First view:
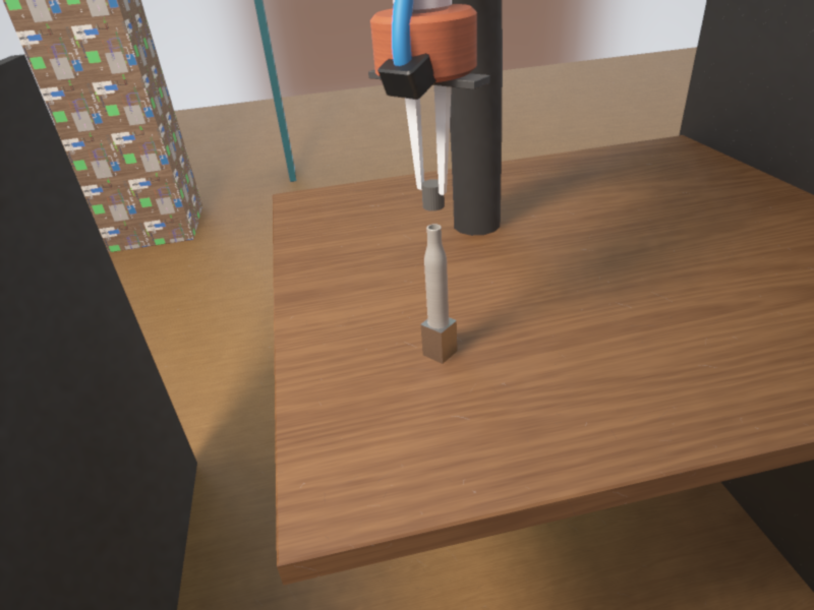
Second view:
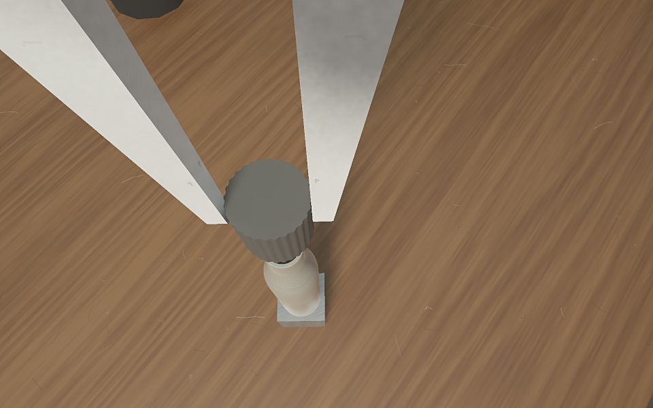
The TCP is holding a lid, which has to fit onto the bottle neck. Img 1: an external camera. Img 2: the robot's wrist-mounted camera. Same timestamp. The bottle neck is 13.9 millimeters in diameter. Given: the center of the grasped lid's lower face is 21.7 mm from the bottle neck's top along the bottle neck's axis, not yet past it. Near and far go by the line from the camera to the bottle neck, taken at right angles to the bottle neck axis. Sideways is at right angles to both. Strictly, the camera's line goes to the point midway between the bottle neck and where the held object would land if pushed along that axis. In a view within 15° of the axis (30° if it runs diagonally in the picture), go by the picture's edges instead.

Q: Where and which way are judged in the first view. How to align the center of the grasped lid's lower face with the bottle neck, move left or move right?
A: Left
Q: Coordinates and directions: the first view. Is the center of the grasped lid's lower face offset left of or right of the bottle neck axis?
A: Right
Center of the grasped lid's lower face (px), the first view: (433, 206)
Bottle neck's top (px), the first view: (433, 227)
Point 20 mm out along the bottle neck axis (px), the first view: (433, 208)
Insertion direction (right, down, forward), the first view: [0.07, 0.83, 0.56]
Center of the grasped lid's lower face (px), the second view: (278, 227)
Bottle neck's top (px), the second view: (282, 247)
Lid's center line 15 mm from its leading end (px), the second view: (271, 209)
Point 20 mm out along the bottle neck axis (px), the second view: (275, 229)
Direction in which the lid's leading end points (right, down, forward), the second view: [-0.01, 0.35, 0.94]
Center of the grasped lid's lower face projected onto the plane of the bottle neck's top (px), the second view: (285, 247)
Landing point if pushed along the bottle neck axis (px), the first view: (434, 227)
